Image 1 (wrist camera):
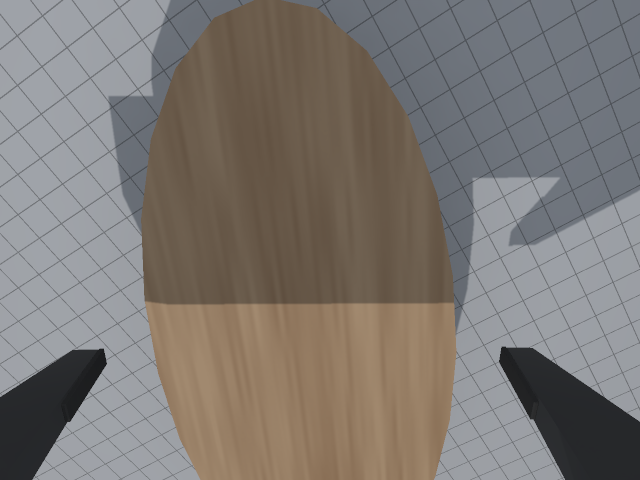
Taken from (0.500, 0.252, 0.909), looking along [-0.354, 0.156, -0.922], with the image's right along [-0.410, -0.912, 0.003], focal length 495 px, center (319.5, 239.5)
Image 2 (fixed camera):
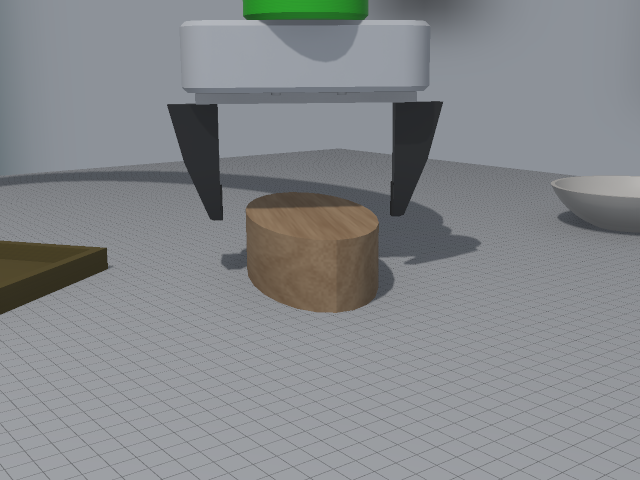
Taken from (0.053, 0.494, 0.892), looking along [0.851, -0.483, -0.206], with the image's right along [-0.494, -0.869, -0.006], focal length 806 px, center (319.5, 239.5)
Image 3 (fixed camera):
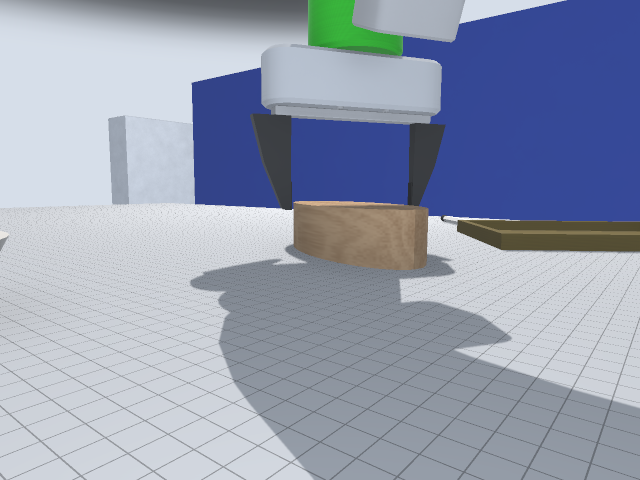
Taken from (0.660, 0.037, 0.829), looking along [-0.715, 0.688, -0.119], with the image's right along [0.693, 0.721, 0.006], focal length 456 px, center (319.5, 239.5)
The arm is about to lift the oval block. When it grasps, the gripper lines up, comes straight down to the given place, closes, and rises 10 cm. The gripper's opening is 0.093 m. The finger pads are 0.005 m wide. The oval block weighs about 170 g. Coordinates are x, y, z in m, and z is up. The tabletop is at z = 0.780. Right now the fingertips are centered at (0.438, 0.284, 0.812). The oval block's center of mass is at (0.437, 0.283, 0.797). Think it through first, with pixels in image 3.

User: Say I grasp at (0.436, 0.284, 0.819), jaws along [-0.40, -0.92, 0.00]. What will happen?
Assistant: Open fingertips: (290, 198) and (407, 198)
Their height above the table: 0.039 m
Way in: clear.
Between the pads: nothing. They close 0.004 m short of it.
Answer: The fingers miss it, and close on air.
